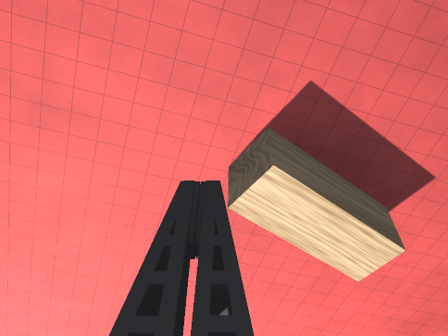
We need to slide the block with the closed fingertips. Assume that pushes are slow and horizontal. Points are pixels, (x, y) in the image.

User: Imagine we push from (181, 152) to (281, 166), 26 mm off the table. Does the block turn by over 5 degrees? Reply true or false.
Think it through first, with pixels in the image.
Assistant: In the image, it goes mostly right.
The center of mass is at (315, 207). Projected to the push's height, it's at (317, 217).
The push's line passes above the center of mass.
Pushing right, above the center of mass, turns it clockwise.
Answer: true
